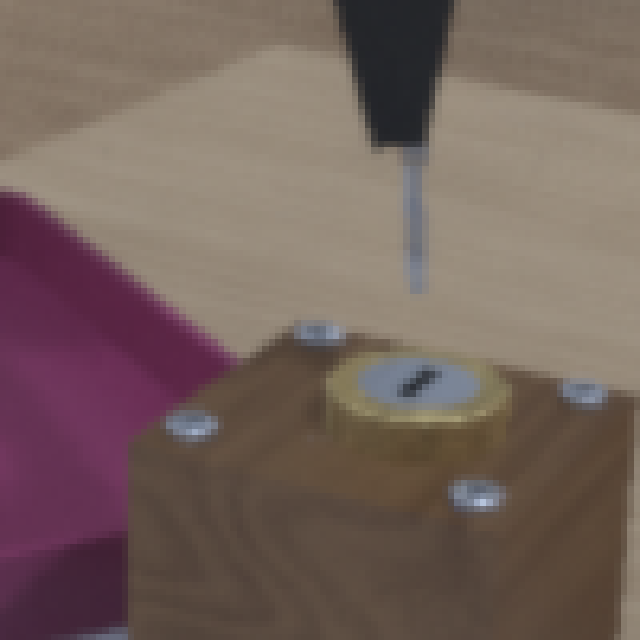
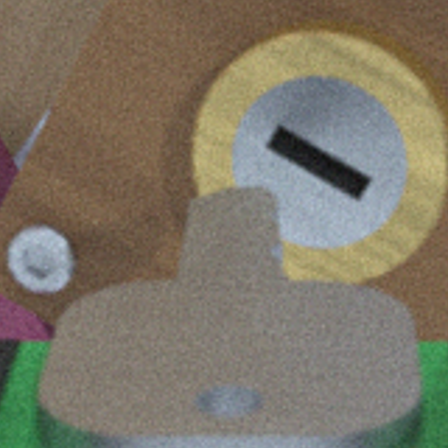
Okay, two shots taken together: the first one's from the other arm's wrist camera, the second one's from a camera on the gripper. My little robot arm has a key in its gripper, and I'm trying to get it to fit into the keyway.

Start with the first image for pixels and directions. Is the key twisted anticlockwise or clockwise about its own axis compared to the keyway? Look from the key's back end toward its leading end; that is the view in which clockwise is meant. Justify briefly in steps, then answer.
Across its leading end, its midline runs from [409, 288] to [425, 287]
Matched to the keyway, that would run from [409, 286] to [425, 289]
So it's rolled about 28° anticlockwise
Final answer: anticlockwise

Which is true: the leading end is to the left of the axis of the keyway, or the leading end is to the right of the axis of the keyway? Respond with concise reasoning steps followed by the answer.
Leading end at [417, 288], keyway at [418, 383]
Gap along the axis ≈ 10.7 mm
Pushed straight in, it lands at [413, 370]
Its miss has a component of 5.1 px to the left
Scale that way ≈ 8.35 px/mm
Offset = 5.1 / 8.35 = 0.6 mm
Final answer: left

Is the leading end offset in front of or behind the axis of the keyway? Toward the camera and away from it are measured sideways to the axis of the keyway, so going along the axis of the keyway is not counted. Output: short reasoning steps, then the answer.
The first image: leading end at [417, 288], keyway at [418, 383]
The second image: leading end at [248, 198], keyway at [318, 162]
Let g be the gap along the axis, d the offset away from the first image's camera, and s the offset to the right in the first image
s ≈ -0.6 mm
In the first image it looks 11.3 mm out along the axis: 0.92 g + 0.4 d = 11.3
In the second image it looks -3.1 mm across the axis (right is positive): -0.89 d - 0.45 s = -3.1
Solving: g = 10.6 mm, d = 3.8 mm
Final answer: behind

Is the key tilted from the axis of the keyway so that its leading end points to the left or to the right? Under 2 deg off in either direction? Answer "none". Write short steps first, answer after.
Leading end at [417, 288]
10 mm back along its center line: [414, 214]
If it were straight, that would be at [421, 209]
The difference has a component of 6.1 px to the left
At about 8.52 px/mm, that's 6.1 / 8.52 = 0.7 mm
Its back end leans asin(0.7 / 10) = 4° that way, so its leading end points to the right
Final answer: right

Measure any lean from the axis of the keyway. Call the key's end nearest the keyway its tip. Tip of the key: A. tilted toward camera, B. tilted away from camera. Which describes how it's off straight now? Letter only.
B

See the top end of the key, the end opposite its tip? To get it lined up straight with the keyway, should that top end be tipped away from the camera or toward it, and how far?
Away from the camera, 10 degrees.
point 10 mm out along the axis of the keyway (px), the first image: [421, 305]
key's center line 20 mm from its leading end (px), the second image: [239, 301]
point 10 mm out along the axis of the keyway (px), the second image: [298, 194]
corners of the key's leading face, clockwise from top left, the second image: [231, 186], [265, 186], [265, 210], [232, 210]
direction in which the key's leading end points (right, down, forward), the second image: [0.00, -0.36, 0.93]
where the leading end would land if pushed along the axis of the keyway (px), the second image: [273, 164]

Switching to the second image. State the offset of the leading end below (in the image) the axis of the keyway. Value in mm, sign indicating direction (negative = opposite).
0.3

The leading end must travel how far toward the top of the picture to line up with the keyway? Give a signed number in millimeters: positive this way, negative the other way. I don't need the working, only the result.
0.3

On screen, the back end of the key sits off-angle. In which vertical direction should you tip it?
Up
